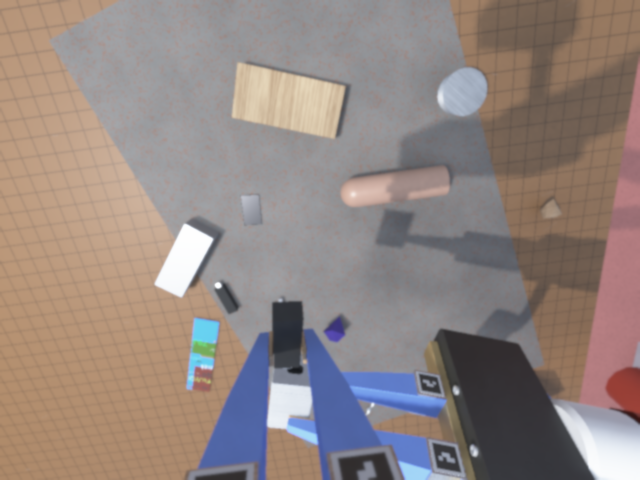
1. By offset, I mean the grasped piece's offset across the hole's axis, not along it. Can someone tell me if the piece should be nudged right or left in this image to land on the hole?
It should be nudged right.
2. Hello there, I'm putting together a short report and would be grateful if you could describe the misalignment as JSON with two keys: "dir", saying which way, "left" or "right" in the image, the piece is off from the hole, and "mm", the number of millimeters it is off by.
{"dir": "left", "mm": 4.7}
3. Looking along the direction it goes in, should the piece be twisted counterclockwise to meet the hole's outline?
No.
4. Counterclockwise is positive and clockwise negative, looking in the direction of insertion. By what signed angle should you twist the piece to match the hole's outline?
-8°
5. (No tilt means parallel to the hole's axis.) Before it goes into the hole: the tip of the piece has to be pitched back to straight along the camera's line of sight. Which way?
Toward the lens
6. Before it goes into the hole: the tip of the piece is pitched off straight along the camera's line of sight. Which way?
Away from the lens
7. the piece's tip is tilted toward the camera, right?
no
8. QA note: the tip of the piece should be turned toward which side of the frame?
Left
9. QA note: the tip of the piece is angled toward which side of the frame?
Right
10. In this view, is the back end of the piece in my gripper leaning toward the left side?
Yes
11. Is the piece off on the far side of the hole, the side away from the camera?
No
